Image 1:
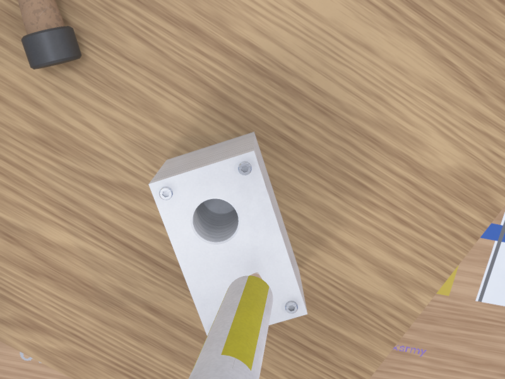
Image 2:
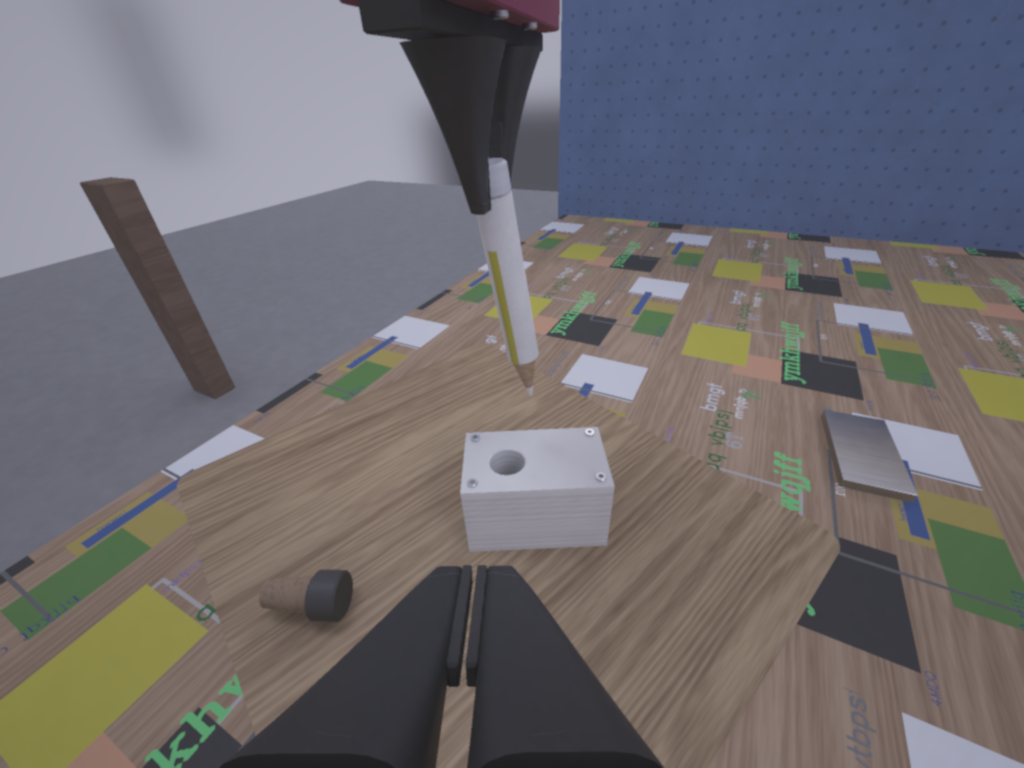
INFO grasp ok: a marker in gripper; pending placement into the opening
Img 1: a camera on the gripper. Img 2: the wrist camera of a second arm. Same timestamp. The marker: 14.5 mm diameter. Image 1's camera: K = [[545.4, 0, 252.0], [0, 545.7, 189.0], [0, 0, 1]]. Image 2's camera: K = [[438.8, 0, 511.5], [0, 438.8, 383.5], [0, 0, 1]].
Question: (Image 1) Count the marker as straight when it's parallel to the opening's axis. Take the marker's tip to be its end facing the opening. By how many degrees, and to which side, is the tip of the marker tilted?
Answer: 6.1° to the right
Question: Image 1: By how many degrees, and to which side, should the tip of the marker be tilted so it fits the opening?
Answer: 6.1° to the left
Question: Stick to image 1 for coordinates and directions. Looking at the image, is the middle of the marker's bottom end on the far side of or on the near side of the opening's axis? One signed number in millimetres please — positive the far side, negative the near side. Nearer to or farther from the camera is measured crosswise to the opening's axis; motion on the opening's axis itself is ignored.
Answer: +7.0
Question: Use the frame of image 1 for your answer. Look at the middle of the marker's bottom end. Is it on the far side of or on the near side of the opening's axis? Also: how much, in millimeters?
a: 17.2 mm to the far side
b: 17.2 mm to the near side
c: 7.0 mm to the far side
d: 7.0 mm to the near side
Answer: c
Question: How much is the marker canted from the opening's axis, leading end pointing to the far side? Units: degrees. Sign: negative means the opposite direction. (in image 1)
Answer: +5.7
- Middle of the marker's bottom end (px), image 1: [256, 274]
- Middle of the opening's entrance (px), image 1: [215, 221]
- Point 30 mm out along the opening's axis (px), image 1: [209, 248]
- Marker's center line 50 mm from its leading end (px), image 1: [238, 333]
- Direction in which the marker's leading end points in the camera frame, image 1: [0.10, -0.15, 0.98]
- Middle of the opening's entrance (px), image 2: [507, 461]
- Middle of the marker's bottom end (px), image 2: [530, 394]
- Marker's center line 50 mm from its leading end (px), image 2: [513, 306]
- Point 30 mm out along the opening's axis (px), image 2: [504, 415]
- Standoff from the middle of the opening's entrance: 32.1 mm
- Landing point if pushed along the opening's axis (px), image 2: [531, 442]
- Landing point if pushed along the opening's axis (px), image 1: [256, 241]
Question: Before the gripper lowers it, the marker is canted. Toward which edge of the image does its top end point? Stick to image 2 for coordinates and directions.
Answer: Left
